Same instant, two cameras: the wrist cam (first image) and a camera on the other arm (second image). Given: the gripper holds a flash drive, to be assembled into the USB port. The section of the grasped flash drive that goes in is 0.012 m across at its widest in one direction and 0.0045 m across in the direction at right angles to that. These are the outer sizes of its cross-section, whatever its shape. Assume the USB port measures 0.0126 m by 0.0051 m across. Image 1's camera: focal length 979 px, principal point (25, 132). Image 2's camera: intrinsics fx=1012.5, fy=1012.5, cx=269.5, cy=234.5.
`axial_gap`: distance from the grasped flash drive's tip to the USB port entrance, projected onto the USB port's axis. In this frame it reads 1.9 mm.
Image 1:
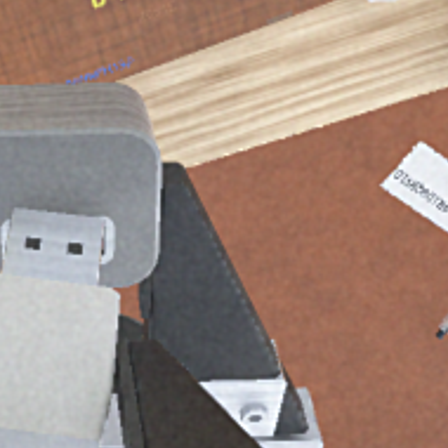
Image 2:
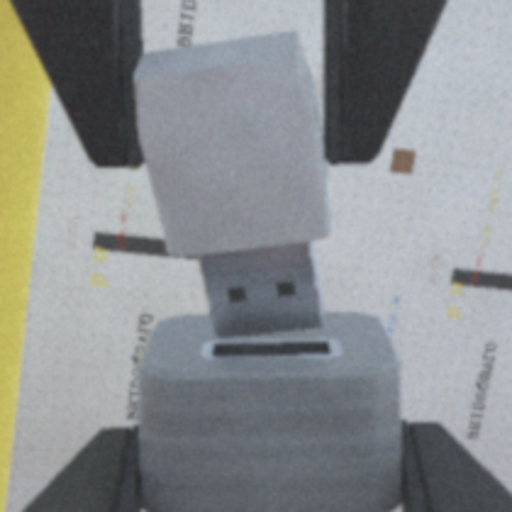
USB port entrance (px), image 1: (57, 241)
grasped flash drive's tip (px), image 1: (57, 222)
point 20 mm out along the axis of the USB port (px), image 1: (64, 331)
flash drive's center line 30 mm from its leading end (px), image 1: (27, 433)
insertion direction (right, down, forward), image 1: [-0.01, -0.42, 0.91]
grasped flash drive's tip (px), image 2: (270, 322)
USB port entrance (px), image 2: (271, 349)
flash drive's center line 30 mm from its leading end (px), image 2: (220, 70)
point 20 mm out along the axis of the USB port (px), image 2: (268, 163)
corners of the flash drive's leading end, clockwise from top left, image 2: (219, 317), (324, 305), (324, 328), (216, 341)
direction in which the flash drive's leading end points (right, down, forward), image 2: [0.16, 0.85, 0.50]
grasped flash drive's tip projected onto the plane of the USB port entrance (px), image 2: (271, 339)
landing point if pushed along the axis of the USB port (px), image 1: (57, 215)
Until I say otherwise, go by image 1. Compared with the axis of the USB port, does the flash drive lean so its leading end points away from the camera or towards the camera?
towards
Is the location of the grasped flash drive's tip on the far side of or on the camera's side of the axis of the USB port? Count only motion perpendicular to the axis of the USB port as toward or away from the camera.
camera's side
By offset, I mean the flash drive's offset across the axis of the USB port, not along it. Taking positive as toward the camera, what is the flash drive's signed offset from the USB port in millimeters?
+4 mm
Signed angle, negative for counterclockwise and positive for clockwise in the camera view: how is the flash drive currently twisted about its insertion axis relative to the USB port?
4°
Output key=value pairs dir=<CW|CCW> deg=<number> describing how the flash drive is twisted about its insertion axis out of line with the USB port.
dir=CW deg=4
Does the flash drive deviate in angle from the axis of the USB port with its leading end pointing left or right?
right
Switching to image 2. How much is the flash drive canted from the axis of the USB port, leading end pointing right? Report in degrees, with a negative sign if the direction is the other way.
9
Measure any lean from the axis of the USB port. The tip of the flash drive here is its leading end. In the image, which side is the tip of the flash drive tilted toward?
Right
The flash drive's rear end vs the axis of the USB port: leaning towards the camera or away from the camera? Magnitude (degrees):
towards, 20 deg
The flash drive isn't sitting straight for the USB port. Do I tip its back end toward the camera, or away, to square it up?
Away
